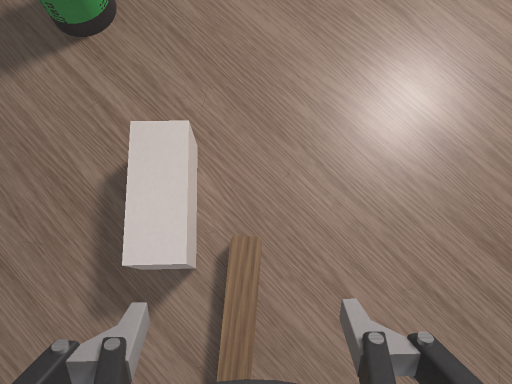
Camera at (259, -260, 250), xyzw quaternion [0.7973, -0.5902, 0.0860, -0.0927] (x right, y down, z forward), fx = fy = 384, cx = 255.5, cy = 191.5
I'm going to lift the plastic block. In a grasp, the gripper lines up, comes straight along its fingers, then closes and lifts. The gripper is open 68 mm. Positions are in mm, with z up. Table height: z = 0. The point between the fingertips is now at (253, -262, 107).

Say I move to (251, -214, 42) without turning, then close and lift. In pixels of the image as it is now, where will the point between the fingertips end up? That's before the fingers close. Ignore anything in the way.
(157, 281)

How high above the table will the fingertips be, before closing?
42 mm

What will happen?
The fingers miss it, and close on air.

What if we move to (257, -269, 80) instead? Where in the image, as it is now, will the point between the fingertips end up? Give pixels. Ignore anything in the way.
(263, 303)

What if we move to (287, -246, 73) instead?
(233, 222)
